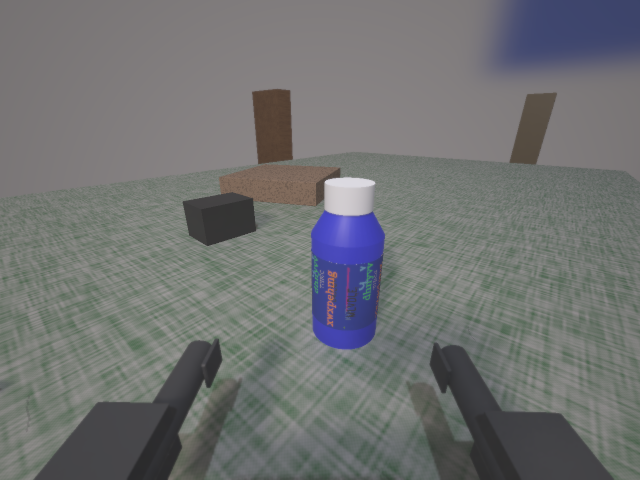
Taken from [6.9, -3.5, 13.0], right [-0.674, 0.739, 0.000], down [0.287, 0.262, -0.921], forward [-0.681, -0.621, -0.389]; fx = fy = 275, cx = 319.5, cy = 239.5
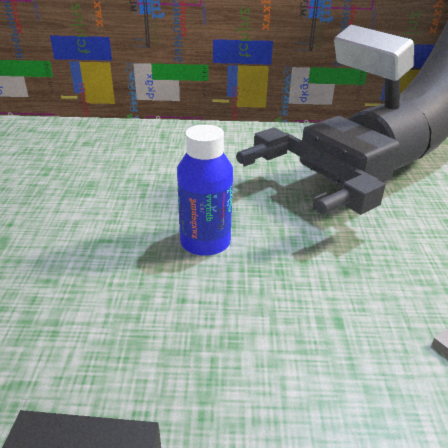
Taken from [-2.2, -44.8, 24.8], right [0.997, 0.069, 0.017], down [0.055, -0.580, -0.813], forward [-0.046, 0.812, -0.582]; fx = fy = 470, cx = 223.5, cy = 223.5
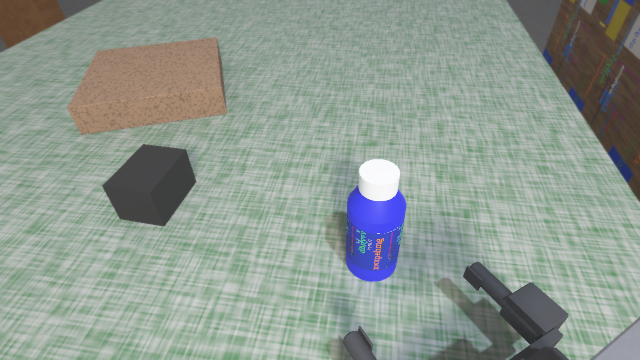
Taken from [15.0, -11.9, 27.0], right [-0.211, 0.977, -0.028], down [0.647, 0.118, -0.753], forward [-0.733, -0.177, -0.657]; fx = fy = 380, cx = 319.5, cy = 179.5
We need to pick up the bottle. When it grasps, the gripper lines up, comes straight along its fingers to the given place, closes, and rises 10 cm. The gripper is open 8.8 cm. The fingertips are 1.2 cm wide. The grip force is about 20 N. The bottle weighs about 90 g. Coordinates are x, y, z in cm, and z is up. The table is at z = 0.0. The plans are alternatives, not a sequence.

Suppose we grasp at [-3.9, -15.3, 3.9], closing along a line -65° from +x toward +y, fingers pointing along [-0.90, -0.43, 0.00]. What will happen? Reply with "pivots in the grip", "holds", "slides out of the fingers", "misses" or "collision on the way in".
collision on the way in

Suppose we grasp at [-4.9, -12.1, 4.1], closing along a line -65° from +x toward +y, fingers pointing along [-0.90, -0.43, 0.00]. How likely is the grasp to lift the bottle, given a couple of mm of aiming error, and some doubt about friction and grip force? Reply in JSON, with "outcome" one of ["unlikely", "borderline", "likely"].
{"outcome": "borderline"}

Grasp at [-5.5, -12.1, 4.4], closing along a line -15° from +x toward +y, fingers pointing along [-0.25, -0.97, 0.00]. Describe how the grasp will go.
It's held firmly, and lifts cleanly.

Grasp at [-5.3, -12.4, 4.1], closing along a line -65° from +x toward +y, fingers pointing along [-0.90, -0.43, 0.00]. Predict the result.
It's held firmly, and lifts cleanly.

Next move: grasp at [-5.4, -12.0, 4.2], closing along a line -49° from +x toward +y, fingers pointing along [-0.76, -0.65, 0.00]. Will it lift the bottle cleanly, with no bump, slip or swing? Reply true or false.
true
